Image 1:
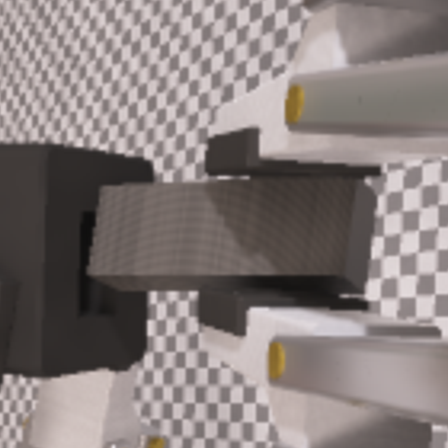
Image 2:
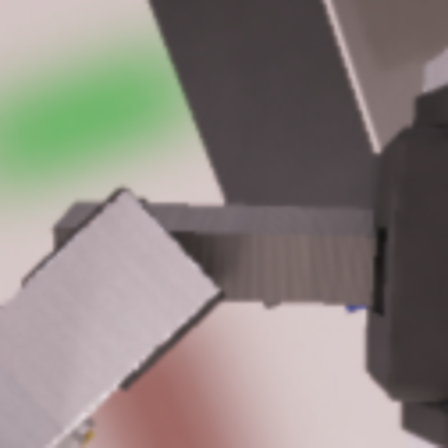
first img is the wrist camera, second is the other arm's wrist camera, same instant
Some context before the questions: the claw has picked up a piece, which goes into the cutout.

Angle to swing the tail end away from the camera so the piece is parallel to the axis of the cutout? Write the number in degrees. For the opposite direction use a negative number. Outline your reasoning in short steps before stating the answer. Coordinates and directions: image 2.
If it were straight, the piece would be seen about 85° from end-on
It's seen about 88° from end-on
Its tail end leans 88 - 85 = 3° away from the camera, so its leading end points toward the camera
=> -3
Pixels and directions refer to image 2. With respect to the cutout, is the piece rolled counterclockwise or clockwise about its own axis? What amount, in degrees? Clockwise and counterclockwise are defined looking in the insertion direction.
Clockwise, 17°
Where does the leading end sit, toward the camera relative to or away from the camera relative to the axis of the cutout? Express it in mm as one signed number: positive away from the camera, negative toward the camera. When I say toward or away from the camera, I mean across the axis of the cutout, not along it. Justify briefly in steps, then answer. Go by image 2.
Image 2: leading end at [372, 256], cutout at [378, 271]
Image 1: leading end at [110, 239], cutout at [99, 264]
Let g be the gap along the axis, d the offset away from image 2's camera, and s the offset downward in image 2
s ≈ -2.1 mm
In image 2 it looks 1.1 mm out along the axis: 0.99 g + 0.1 d = 1.1
In image 1 it looks -4.5 mm across the axis (down is positive): -1.0 d + 0.04 s = -4.5
Solving: g = 0.7 mm, d = 4.4 mm
=> 4.4
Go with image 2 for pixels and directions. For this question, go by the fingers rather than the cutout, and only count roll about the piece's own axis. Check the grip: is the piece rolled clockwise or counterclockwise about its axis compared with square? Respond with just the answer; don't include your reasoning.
Clockwise
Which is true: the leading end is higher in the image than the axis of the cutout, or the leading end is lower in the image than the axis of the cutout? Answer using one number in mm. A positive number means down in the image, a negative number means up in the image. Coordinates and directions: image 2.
-2.1
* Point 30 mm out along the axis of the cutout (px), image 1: [256, 275]
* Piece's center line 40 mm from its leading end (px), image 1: [327, 235]
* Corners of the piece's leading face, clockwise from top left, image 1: [101, 185], [131, 206], [118, 290], [87, 274]
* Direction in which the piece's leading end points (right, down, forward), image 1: [-0.85, -0.08, 0.52]
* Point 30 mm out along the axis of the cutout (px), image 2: [171, 263]
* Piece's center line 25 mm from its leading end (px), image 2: [204, 251]
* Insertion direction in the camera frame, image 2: [1.00, 0.02, 0.06]
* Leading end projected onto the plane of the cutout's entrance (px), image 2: [376, 256]
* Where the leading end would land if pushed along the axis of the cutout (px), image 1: [106, 239]
